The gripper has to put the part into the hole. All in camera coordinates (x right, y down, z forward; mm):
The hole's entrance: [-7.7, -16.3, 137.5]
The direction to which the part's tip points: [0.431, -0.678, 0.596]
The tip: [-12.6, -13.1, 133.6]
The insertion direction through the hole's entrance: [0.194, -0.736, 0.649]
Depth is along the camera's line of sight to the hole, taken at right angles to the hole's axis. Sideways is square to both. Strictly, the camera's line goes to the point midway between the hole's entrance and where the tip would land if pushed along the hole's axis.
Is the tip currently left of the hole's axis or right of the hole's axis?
Left
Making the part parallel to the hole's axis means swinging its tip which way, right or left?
Left
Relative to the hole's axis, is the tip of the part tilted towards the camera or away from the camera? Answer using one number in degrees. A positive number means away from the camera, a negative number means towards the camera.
-4.5
